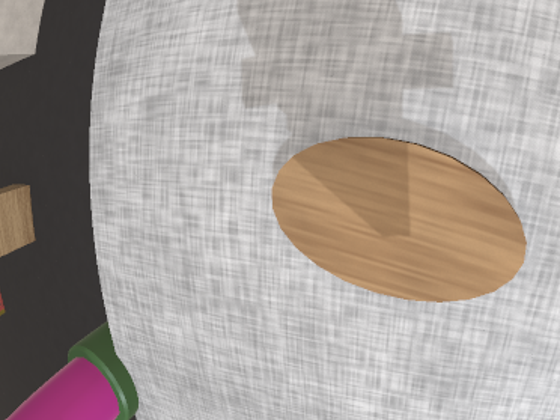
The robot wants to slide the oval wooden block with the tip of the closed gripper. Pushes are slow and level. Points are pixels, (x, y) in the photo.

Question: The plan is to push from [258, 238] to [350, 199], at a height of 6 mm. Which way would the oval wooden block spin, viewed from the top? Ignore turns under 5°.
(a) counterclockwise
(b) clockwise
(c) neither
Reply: b

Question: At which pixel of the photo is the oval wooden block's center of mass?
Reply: [395, 219]

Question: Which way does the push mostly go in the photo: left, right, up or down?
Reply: right
